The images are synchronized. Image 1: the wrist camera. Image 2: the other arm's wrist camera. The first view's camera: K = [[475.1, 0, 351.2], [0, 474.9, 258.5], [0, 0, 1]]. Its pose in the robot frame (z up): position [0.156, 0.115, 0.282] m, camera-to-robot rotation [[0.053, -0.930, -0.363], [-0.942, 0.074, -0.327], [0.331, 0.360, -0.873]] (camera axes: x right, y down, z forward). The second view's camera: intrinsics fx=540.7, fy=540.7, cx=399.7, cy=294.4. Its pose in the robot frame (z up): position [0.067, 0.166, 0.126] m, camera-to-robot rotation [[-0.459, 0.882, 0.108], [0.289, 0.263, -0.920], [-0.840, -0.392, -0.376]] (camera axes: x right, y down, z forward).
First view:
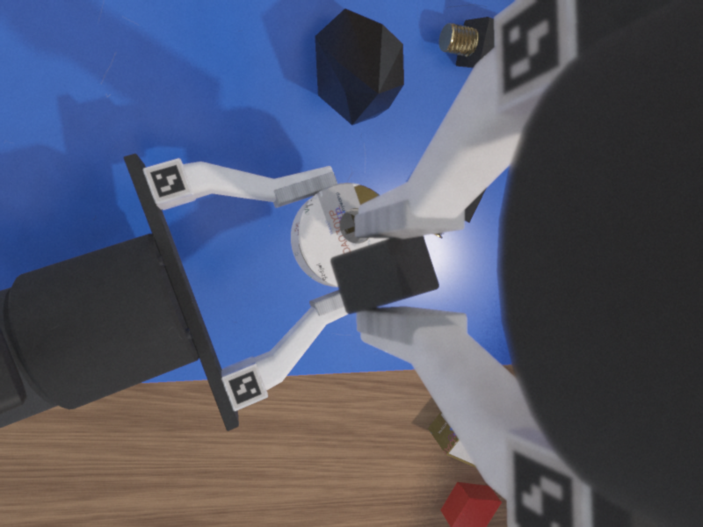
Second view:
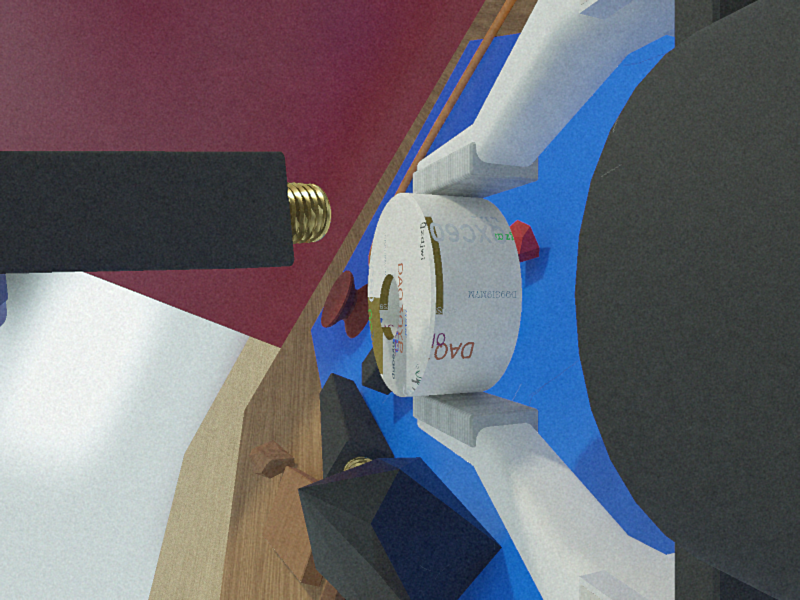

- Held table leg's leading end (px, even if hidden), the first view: [406, 266]
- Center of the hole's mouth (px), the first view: [356, 225]
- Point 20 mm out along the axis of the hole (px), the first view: [370, 221]
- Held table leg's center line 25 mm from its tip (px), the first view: [399, 268]
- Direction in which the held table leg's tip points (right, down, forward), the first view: [0.22, -0.02, 0.97]
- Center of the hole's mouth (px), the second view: [389, 307]
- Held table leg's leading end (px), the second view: [313, 213]
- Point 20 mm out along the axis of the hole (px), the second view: [313, 307]
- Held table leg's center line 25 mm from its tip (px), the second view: [230, 214]
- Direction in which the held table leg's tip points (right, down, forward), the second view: [0.65, -0.12, 0.75]
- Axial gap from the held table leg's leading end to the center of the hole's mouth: 18.4 mm
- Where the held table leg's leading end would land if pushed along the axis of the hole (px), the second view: [378, 216]
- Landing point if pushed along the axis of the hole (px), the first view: [390, 267]

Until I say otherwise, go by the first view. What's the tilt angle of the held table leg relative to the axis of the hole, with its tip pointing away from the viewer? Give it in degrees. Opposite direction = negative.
31

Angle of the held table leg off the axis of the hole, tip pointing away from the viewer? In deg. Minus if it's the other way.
31

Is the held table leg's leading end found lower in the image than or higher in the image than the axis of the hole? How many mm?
23.4 mm lower

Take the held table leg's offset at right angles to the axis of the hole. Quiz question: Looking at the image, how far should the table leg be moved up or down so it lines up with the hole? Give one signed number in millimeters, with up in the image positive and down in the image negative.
+23.4 mm

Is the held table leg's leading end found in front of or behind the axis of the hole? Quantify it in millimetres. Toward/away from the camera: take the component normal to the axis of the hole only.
13.7 mm behind
